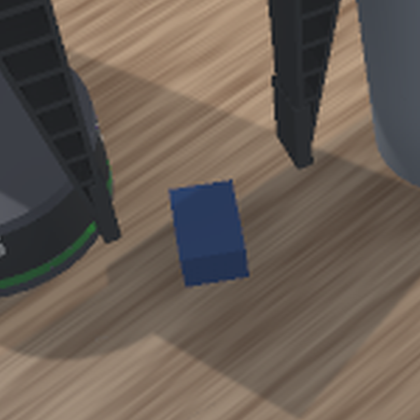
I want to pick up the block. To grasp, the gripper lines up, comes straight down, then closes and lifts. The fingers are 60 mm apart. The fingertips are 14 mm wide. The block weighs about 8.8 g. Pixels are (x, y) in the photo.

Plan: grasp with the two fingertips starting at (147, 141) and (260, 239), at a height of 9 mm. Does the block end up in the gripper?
No.
